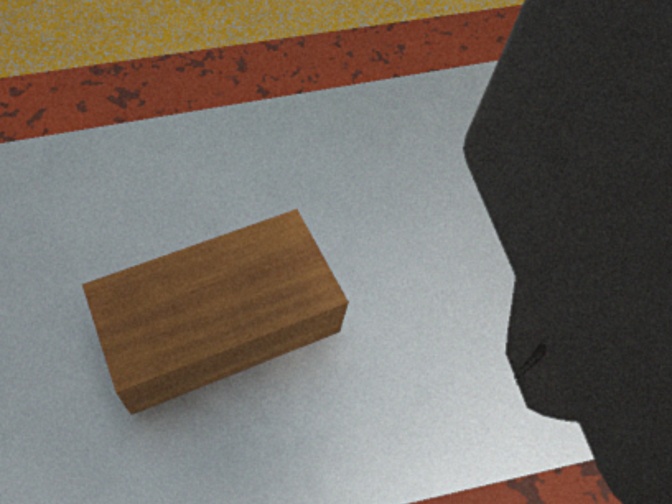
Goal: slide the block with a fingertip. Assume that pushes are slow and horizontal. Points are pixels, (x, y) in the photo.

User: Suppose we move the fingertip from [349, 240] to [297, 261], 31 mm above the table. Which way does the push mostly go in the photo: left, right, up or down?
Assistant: left

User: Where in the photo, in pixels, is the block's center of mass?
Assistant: [216, 309]

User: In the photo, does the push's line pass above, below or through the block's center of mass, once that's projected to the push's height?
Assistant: Through it

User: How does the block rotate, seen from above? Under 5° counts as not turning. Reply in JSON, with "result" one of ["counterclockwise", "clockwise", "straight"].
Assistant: {"result": "straight"}
